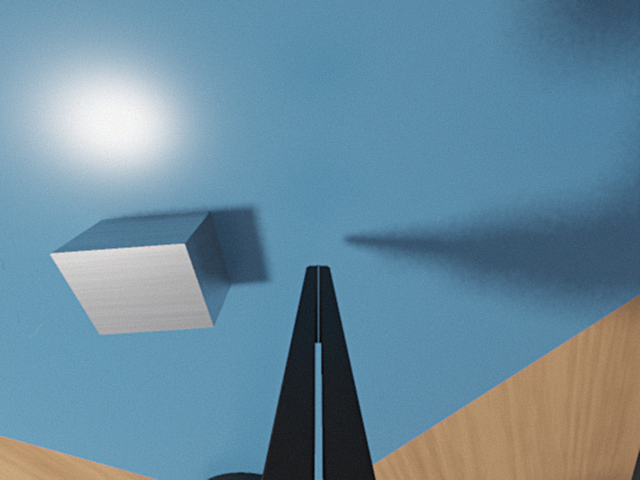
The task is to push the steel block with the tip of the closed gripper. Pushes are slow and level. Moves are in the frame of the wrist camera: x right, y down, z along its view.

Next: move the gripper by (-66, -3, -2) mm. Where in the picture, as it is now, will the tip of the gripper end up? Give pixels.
(165, 262)

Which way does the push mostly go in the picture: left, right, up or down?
left

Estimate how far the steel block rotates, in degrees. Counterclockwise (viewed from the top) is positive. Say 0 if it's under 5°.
12
